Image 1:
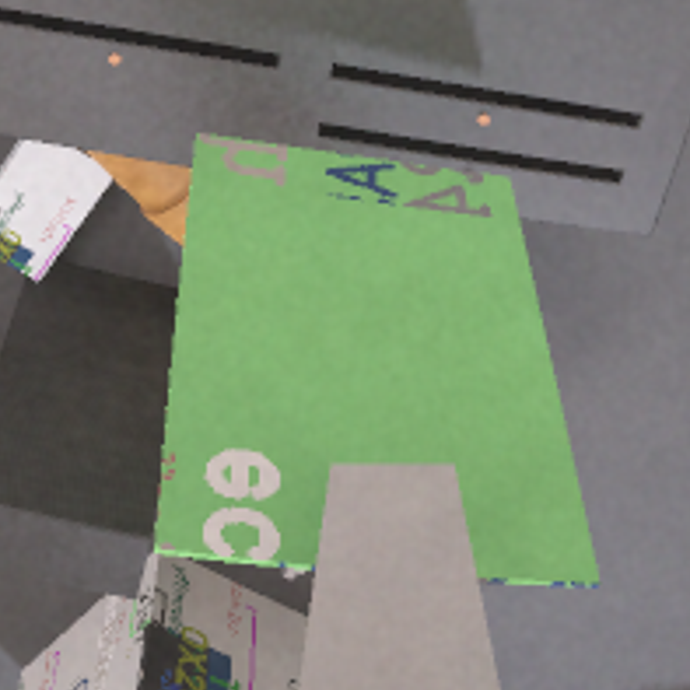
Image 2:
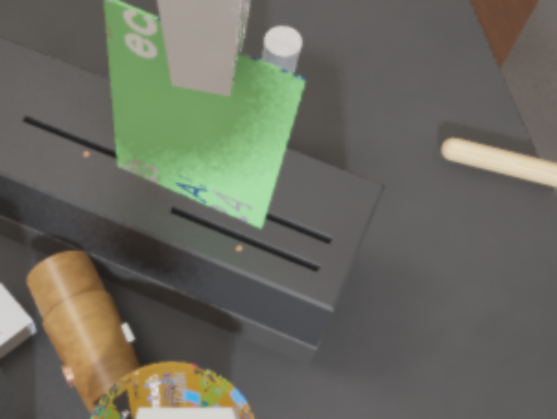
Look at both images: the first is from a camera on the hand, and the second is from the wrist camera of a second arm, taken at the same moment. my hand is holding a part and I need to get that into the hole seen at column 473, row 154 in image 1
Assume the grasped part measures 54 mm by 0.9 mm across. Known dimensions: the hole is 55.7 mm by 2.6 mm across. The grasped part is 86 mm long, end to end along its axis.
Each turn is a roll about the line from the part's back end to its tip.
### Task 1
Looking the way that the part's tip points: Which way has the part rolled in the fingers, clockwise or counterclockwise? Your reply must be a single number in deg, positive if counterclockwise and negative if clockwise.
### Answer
-11
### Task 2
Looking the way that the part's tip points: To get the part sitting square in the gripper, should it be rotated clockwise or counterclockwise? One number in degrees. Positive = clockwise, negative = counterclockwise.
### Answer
-11
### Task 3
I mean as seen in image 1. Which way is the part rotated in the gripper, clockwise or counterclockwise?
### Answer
clockwise
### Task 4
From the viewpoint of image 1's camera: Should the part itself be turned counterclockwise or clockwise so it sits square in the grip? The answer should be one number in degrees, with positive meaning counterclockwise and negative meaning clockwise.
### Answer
11
